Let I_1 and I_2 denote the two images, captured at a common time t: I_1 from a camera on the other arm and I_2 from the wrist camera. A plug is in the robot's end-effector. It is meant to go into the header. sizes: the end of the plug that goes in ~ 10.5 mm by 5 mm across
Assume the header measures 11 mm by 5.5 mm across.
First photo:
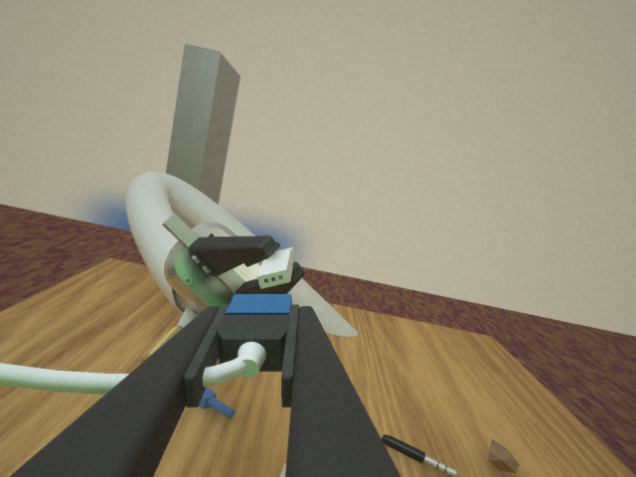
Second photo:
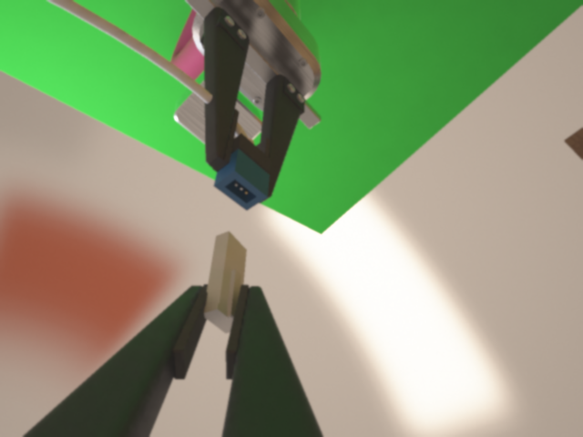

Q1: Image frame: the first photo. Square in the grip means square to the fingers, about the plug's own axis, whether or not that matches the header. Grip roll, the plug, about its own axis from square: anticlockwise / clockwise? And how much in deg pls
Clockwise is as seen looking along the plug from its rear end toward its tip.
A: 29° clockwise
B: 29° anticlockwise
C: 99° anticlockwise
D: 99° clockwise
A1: B
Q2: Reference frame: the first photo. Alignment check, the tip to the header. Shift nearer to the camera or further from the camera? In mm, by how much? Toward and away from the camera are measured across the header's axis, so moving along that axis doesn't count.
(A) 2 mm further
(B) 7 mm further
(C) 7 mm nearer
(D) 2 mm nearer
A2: A
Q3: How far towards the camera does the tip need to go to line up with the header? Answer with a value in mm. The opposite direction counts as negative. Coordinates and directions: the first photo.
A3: -2
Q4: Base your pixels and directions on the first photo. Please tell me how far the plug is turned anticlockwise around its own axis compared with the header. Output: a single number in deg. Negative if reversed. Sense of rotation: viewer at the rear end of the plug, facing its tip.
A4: -14
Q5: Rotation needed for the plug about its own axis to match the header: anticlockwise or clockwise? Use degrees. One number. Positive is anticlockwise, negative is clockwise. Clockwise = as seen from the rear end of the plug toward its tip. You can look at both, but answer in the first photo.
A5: 14
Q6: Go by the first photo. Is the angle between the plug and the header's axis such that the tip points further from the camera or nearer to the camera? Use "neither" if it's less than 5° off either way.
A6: neither
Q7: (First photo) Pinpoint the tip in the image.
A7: (273, 279)
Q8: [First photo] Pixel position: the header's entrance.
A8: (263, 311)
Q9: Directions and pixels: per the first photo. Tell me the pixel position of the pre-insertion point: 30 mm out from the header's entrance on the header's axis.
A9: (273, 276)
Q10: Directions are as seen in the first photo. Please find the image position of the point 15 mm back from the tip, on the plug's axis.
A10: (277, 266)
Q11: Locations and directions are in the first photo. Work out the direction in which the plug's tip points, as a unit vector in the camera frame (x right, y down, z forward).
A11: [0.00, 0.23, -0.97]
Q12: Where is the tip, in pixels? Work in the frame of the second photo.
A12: (231, 242)
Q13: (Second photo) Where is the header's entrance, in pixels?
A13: (240, 191)
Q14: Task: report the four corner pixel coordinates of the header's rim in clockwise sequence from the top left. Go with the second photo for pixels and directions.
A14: (224, 186), (235, 179), (257, 196), (246, 203)
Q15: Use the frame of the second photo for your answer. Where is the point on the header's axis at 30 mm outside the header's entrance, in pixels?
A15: (230, 258)
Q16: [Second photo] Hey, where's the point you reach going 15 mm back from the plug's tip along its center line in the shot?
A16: (226, 280)
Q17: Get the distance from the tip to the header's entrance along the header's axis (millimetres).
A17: 22
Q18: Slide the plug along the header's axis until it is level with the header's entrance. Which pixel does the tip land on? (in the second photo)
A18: (239, 195)
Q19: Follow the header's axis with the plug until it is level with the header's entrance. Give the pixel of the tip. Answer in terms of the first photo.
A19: (266, 305)
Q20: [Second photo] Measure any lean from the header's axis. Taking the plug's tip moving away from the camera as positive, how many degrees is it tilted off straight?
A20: 2°
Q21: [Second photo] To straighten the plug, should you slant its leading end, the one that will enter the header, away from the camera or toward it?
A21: toward
